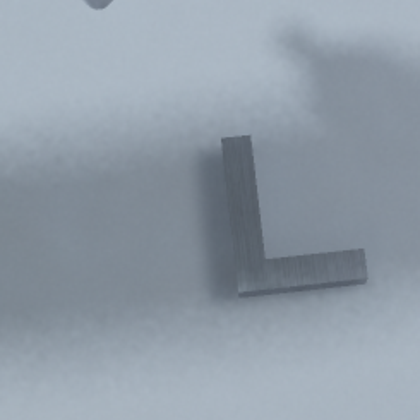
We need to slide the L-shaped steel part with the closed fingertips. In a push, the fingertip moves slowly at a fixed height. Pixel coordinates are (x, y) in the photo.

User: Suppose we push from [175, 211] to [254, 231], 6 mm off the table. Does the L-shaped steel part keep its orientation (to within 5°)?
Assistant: Yes
